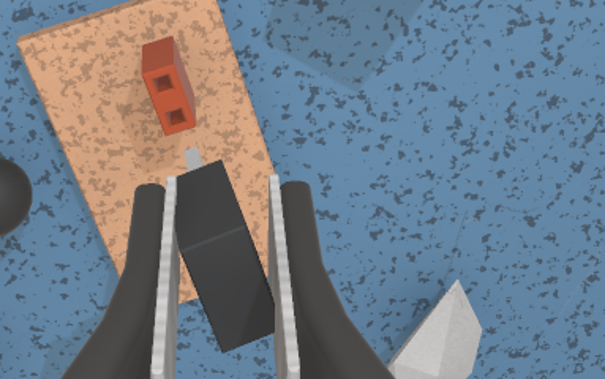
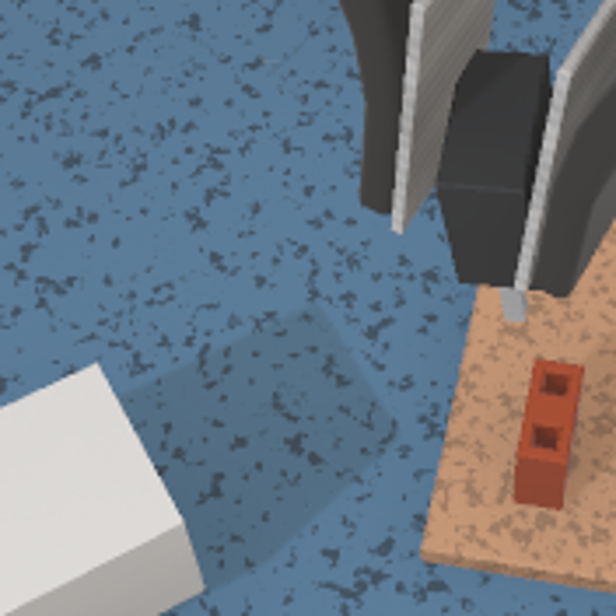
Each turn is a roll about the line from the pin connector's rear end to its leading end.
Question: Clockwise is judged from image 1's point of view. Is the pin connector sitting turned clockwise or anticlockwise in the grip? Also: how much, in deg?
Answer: Anticlockwise, 18°

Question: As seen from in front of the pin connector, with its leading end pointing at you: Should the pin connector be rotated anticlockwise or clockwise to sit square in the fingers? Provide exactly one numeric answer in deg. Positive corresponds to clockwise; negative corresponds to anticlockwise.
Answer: -18

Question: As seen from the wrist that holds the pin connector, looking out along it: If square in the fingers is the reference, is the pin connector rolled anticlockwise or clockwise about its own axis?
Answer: Anticlockwise

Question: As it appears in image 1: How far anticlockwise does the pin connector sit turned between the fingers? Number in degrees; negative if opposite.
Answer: 18
